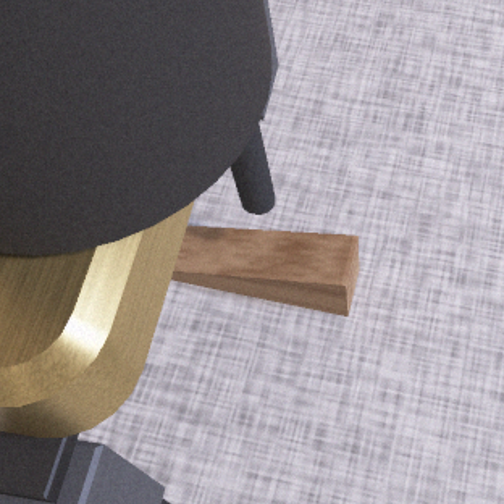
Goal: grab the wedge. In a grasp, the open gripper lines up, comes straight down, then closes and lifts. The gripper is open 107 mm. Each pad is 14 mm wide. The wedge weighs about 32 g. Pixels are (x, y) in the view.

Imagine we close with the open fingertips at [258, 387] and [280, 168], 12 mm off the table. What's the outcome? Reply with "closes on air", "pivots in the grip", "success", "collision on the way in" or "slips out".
success
